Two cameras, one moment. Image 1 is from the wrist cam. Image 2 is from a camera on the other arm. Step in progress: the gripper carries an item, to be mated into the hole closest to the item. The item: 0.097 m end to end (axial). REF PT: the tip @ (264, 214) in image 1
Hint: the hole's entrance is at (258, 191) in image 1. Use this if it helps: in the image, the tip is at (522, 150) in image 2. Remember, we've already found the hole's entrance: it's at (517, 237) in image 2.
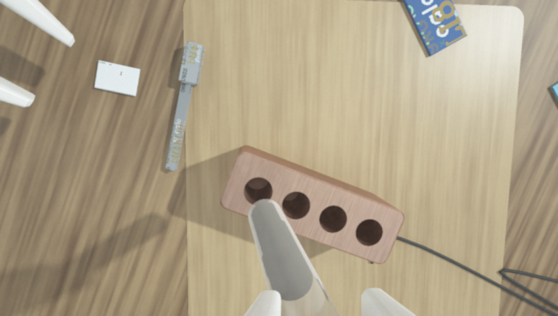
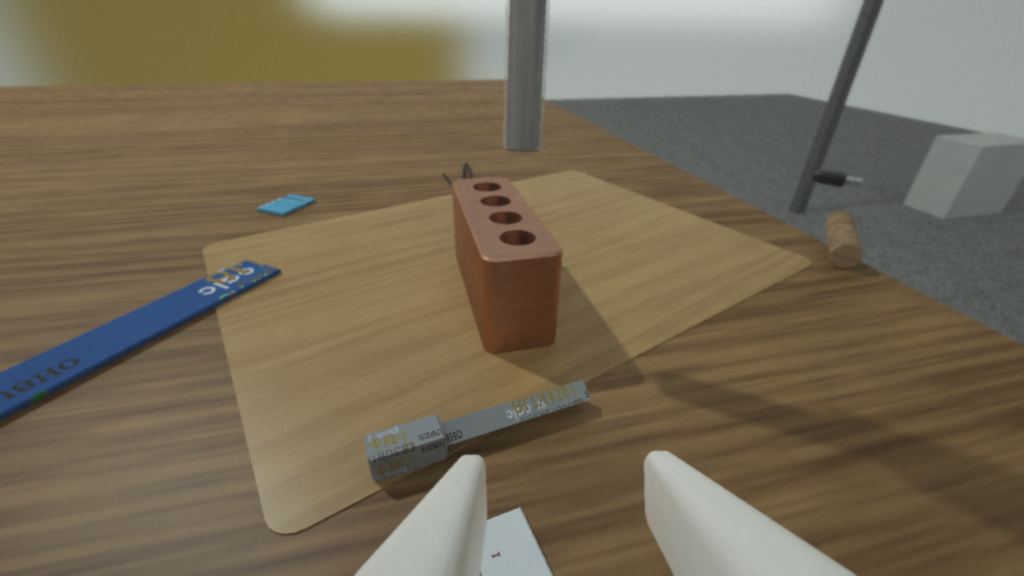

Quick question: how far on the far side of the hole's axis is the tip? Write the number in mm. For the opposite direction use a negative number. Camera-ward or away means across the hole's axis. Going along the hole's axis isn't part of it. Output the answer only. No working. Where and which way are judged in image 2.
3.4
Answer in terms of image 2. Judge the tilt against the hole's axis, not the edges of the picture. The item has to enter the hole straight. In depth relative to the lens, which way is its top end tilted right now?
Away from the lens
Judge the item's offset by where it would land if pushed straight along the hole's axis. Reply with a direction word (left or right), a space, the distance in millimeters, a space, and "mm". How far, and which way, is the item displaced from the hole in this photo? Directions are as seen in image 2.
right 1.0 mm
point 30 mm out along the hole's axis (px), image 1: (259, 205)
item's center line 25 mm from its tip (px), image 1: (274, 239)
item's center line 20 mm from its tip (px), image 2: (524, 92)
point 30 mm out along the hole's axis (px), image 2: (519, 164)
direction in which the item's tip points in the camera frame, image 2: [-0.03, 0.92, 0.39]
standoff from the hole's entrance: 34.3 mm
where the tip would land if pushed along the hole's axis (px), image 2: (520, 234)
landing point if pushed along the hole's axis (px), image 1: (262, 196)
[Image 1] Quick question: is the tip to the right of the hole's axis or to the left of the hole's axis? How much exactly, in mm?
2.2 mm right
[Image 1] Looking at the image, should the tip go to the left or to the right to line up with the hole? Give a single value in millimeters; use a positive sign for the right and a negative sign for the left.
-2.2
